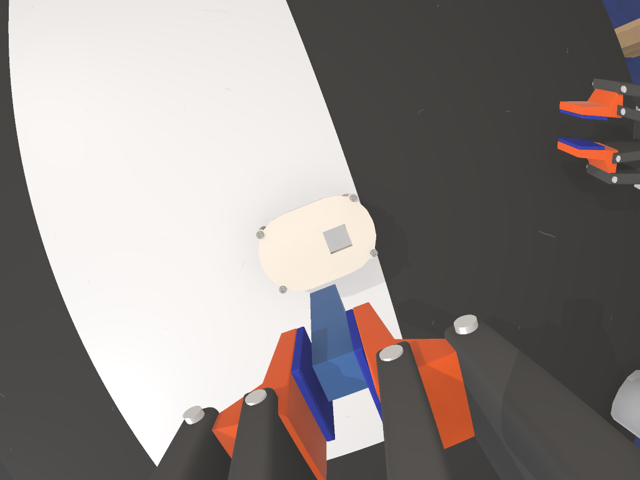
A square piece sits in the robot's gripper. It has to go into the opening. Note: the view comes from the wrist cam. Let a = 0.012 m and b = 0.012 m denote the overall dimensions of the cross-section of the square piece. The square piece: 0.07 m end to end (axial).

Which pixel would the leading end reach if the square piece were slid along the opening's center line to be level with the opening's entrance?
[321, 284]
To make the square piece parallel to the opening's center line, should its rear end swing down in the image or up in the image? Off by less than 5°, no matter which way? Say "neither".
neither
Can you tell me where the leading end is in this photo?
[327, 300]
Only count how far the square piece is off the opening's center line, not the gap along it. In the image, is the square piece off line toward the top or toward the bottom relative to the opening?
Toward the bottom
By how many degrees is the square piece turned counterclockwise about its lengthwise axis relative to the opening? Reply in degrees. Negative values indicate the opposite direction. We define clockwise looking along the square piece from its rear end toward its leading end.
0
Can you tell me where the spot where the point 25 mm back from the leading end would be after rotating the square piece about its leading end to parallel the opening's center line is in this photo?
[334, 319]
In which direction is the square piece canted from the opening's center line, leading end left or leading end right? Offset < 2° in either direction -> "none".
right
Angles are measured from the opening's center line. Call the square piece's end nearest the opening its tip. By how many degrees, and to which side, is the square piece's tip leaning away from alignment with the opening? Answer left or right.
3 degrees, right
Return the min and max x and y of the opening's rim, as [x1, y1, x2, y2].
[322, 223, 352, 254]
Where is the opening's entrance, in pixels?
[337, 239]
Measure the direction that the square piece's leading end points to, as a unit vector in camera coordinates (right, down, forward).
[-0.04, -0.13, 0.99]
